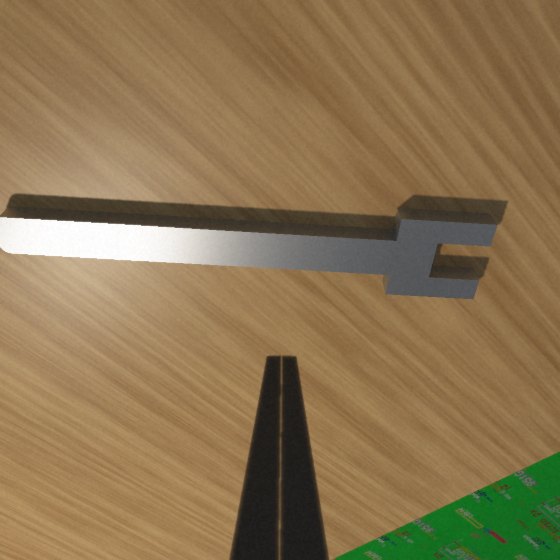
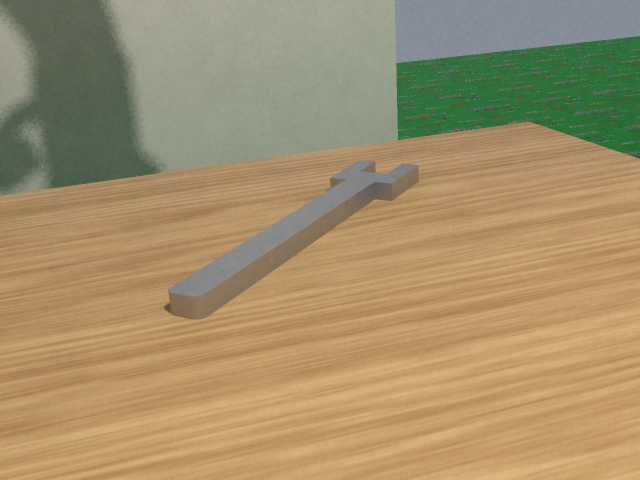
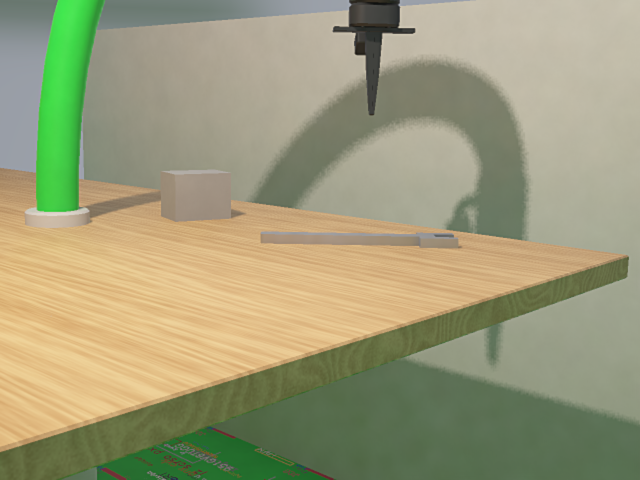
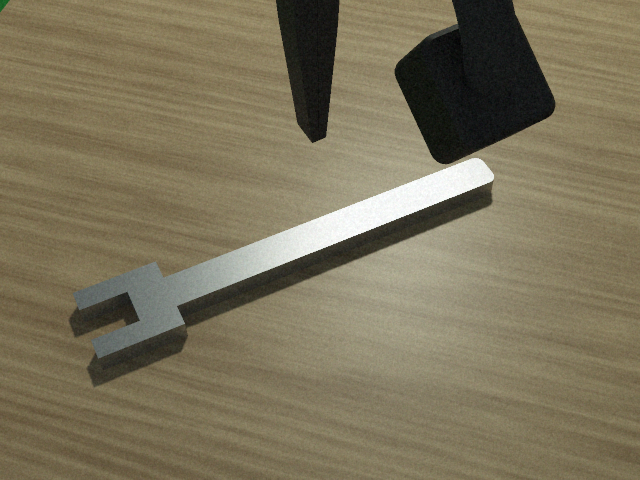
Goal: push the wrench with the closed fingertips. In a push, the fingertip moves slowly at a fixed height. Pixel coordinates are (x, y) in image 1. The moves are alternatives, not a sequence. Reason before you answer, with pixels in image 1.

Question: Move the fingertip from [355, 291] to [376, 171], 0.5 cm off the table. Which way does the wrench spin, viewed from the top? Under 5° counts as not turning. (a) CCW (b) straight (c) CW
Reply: Center of mass: [266, 244]
Looking along the push, its line passes 5.1 cm right of the center of mass.
Pushing on the right turns it counterclockwise.
Answer: a

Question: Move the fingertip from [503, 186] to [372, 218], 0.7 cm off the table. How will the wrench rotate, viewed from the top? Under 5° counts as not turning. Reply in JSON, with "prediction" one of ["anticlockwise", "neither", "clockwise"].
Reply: Center of mass: [266, 244]
The line of the push goes through the center of mass.
That leaves almost no lever to turn it.
Answer: {"prediction": "neither"}

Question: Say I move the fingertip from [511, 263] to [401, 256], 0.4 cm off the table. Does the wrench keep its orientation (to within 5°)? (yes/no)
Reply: Center of mass: [266, 244]
Looking along the push, its line passes 0.4 cm left of the center of mass.
That leaves almost no lever to turn it.
Answer: yes

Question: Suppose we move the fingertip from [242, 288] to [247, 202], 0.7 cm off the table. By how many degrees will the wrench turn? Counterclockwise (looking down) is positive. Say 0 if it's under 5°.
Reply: Center of mass: [266, 244]
Looking along the push, its line passes 1.1 cm left of the center of mass.
Pushing on the left turns it clockwise.
Answer: -19

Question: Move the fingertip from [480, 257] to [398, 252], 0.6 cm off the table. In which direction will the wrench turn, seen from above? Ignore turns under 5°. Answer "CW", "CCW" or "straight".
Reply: Center of mass: [266, 244]
The line of the push goes through the center of mass.
That leaves almost no lever to turn it.
Answer: straight

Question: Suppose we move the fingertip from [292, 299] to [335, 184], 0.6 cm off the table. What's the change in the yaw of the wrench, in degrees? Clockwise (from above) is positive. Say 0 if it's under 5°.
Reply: Center of mass: [266, 244]
Looking along the push, its line passes 2.4 cm right of the center of mass.
Pushing on the right turns it counterclockwise.
Answer: -21

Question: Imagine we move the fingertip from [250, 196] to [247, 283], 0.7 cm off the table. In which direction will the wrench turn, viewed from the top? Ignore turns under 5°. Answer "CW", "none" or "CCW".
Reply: Center of mass: [266, 244]
Looking along the push, its line passes 1.0 cm right of the center of mass.
Pushing on the right turns it counterclockwise.
Answer: CCW

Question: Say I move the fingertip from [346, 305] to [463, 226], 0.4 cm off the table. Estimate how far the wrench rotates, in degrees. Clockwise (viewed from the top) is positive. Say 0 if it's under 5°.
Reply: Center of mass: [266, 244]
Looking along the push, its line passes 6.1 cm right of the center of mass.
Pushing on the right turns it counterclockwise.
Answer: -17
